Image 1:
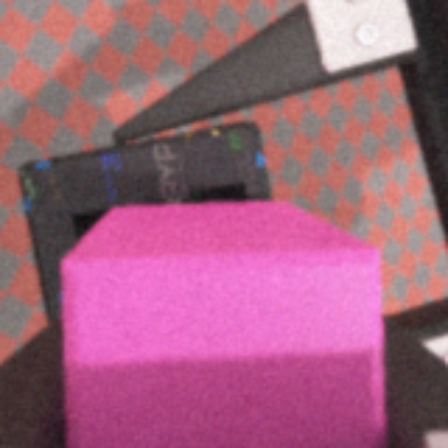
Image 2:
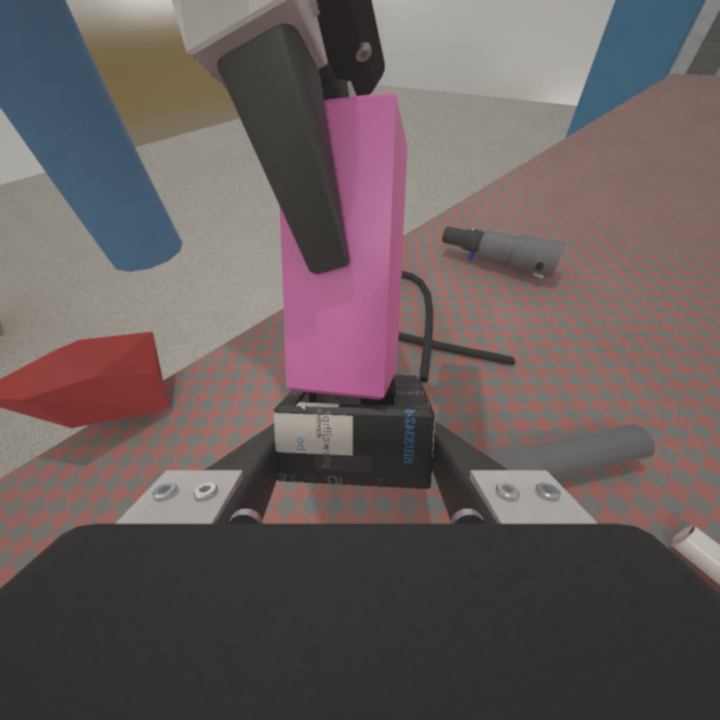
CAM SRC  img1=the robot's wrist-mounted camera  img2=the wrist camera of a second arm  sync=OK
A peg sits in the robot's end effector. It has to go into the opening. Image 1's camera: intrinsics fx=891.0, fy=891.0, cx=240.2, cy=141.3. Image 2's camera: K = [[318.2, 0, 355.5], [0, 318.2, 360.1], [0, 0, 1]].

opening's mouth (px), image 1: (175, 284)
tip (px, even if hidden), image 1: (202, 287)
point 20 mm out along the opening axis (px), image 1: (169, 309)
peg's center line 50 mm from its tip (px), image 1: (217, 362)
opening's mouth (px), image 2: (350, 389)
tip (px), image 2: (347, 381)
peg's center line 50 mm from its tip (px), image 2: (348, 206)
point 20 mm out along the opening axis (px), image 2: (350, 328)
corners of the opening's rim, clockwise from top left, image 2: (315, 376), (394, 378), (397, 405), (294, 402)
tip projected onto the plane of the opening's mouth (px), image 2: (347, 393)
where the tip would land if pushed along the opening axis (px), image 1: (202, 283)

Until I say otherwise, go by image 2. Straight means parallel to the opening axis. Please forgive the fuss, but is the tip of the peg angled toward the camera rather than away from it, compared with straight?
No

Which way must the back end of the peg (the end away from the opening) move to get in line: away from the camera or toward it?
Away from the camera

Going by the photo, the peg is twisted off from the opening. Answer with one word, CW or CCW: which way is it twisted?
CW

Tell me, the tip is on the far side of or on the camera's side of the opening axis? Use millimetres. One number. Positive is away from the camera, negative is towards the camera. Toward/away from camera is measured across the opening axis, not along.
-4

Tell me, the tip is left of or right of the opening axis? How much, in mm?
left, 1 mm

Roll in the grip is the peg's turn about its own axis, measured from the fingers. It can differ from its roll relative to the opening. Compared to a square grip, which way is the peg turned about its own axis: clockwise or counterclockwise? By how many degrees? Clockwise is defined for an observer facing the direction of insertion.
0°

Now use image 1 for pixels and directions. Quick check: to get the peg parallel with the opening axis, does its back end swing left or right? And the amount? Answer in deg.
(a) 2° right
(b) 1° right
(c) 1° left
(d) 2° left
d
